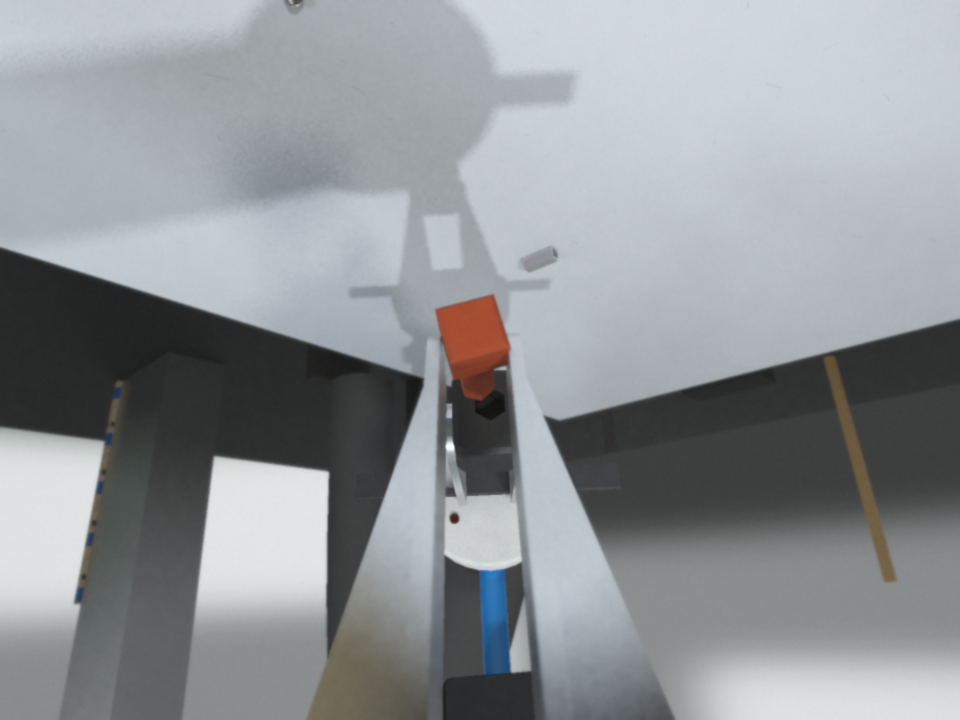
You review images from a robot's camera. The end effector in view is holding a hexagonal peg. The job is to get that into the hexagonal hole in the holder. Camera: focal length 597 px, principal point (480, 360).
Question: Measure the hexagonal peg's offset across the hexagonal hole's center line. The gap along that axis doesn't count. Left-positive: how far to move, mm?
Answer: -3.4 mm
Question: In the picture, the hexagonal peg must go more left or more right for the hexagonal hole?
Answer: More right
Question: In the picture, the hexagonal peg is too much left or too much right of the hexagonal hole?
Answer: Too much left
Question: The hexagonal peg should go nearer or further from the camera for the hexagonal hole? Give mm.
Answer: Further, 3.4 mm.
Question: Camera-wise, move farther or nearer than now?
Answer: Farther
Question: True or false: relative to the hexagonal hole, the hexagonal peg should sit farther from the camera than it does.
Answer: True
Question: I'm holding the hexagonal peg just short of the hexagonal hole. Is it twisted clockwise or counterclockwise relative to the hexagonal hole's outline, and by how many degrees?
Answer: Counterclockwise, 13 degrees.
